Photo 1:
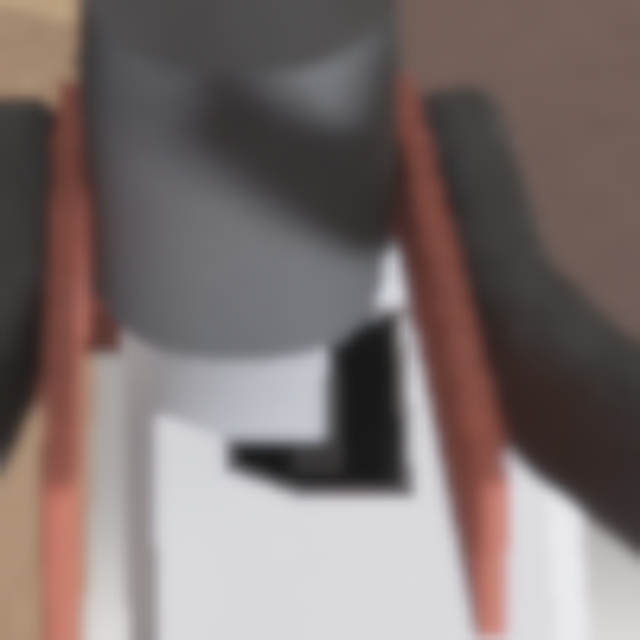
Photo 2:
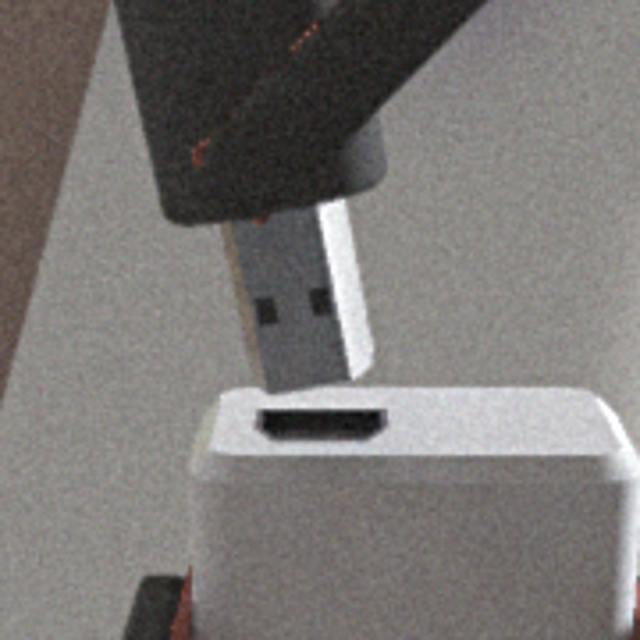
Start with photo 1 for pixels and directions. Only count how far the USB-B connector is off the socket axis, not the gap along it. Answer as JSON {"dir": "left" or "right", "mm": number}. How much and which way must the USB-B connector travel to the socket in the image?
{"dir": "right", "mm": 4}

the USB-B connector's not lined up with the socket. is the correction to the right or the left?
to the right

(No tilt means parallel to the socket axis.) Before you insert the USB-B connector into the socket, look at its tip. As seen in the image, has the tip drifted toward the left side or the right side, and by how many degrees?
The right side, 2 degrees

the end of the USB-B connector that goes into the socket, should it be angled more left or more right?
left

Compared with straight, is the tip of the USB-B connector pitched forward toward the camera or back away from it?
The tip is pitched forward toward the camera.

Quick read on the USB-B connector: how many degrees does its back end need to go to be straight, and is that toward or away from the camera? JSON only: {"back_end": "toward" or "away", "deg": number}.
{"back_end": "toward", "deg": 11}
